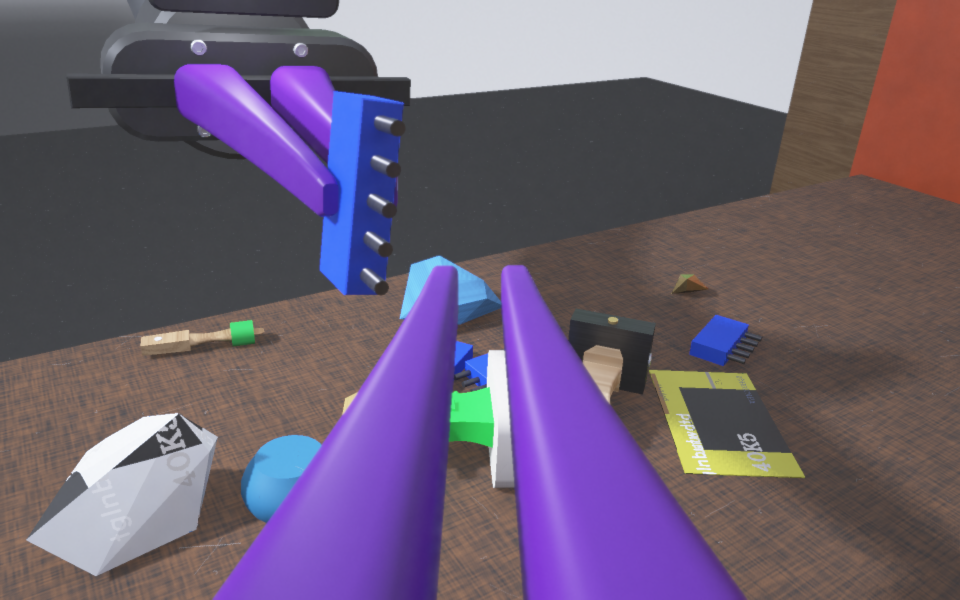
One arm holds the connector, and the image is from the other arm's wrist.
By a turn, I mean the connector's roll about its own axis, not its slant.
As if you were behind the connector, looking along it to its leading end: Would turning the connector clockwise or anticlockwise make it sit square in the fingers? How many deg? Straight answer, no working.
7° clockwise

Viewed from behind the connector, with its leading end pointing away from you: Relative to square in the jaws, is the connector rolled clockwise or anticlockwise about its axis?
Anticlockwise

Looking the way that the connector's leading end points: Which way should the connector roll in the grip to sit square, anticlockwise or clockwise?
Clockwise
